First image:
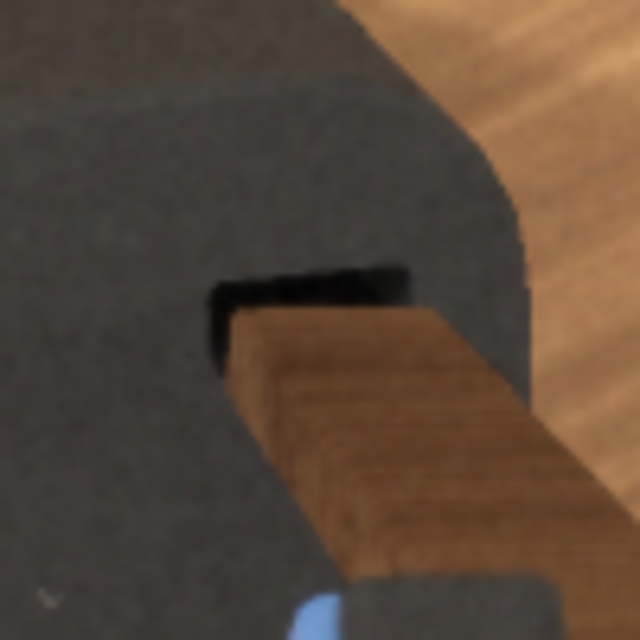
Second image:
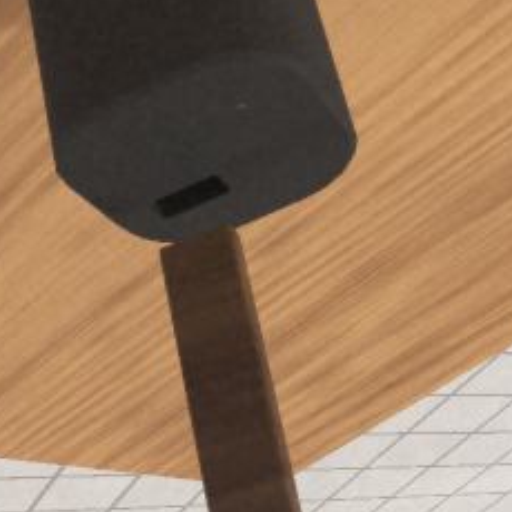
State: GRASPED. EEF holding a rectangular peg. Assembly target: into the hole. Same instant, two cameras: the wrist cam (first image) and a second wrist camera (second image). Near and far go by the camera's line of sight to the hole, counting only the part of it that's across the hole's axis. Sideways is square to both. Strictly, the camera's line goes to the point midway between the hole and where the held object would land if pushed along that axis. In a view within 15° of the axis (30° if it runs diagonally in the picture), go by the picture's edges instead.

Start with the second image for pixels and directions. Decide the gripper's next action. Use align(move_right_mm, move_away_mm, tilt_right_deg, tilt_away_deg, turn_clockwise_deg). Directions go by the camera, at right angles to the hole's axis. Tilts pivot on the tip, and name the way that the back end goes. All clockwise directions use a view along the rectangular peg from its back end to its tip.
align(0.0, 0.0, 1, -2, -5)
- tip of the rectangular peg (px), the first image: [333, 356]
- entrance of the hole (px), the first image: [311, 322]
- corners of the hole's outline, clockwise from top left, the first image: [205, 283], [412, 262], [416, 360], [210, 380]
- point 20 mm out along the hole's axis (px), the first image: [381, 437]
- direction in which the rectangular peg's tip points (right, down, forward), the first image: [-0.01, -0.34, 0.94]
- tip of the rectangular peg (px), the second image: [199, 243]
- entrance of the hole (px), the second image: [189, 197]
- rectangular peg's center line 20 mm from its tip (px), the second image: [231, 399]
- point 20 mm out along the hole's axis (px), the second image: [222, 344]
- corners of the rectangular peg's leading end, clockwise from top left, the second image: [156, 249], [229, 223], [242, 238], [171, 263]
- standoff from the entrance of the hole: 6.5 mm
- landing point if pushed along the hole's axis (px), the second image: [189, 198]
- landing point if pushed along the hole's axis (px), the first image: [311, 321]
